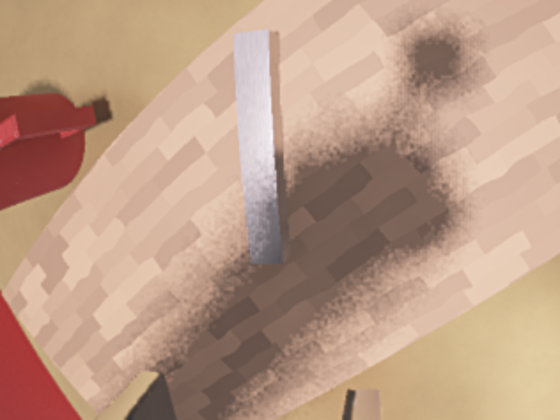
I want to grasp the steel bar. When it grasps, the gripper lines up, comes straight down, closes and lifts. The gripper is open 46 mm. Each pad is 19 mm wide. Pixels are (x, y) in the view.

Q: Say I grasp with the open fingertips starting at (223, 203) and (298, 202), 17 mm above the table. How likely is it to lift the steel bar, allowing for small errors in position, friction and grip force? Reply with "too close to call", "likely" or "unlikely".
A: too close to call
